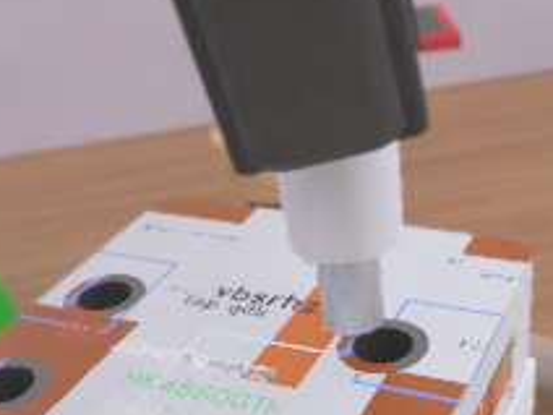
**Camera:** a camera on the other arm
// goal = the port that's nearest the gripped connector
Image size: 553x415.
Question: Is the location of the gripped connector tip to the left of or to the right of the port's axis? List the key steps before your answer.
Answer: Lower end at (354, 325), port at (382, 345)
Gap along the axis ≈ 3.3 mm
Pushed straight in, it lands at (357, 345)
Its miss has a component of 25.7 px to the left
Scale that way ≈ 7.1 px/mm
Offset = 25.7 / 7.1 = 3.6 mm
=> Left

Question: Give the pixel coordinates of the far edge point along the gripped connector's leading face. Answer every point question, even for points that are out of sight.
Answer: (354, 313)

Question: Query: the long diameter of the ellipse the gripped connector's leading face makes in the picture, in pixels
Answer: 42 px

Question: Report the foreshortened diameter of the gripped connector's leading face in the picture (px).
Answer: 24 px

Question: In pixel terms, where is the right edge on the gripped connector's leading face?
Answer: (376, 323)

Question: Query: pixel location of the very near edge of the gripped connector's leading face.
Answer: (355, 337)

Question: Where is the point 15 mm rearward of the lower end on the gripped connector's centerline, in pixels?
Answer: (344, 227)

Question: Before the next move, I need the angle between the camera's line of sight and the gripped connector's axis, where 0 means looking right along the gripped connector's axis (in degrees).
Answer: 56 deg

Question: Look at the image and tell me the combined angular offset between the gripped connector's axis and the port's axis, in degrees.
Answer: 0 deg
